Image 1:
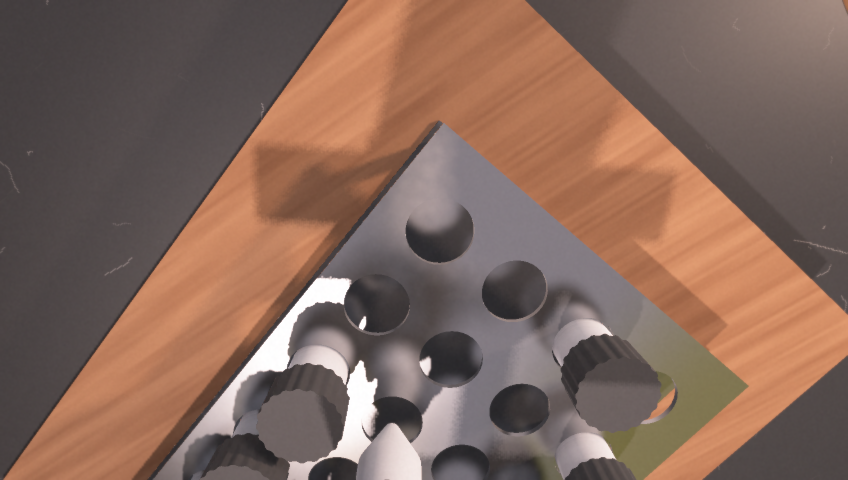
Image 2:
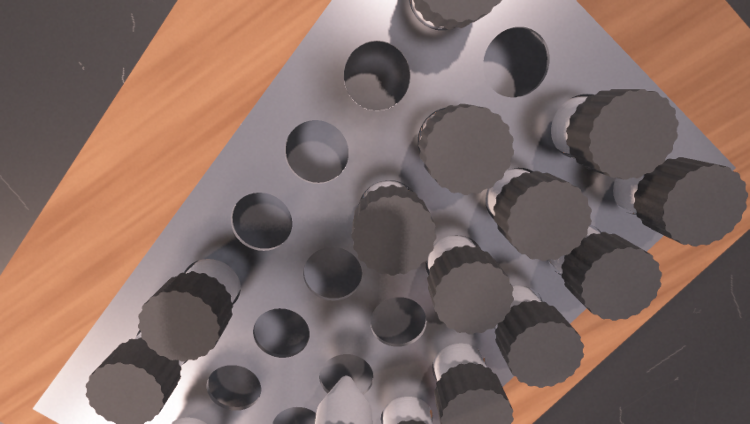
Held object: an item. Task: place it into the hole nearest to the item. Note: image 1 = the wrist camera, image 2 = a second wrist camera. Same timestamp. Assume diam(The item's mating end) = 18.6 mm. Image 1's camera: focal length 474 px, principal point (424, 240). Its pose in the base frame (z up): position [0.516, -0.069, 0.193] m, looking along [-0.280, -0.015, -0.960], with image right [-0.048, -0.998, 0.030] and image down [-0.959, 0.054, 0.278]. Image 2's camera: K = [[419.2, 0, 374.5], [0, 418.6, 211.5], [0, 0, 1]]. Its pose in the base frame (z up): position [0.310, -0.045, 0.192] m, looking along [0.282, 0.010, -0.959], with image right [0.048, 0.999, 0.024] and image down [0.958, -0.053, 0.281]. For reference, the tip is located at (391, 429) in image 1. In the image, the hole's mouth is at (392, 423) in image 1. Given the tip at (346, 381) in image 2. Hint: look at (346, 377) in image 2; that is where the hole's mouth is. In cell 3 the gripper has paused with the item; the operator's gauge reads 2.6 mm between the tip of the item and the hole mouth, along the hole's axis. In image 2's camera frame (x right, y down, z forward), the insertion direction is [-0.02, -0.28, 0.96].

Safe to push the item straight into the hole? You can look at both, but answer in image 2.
Yes. It's lined up and straight, so push it straight in.
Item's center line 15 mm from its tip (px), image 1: (389, 462)
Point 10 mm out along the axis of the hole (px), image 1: (391, 443)
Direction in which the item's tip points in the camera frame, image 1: [-0.03, -0.28, 0.96]
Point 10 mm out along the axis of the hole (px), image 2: (345, 396)
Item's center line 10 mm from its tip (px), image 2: (345, 400)
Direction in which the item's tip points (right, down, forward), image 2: [-0.03, -0.28, 0.96]
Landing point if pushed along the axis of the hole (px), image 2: (346, 376)
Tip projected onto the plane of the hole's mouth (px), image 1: (392, 424)
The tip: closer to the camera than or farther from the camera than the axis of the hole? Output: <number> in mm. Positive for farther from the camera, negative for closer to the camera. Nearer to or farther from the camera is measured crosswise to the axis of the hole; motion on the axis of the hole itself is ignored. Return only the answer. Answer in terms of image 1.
0.4
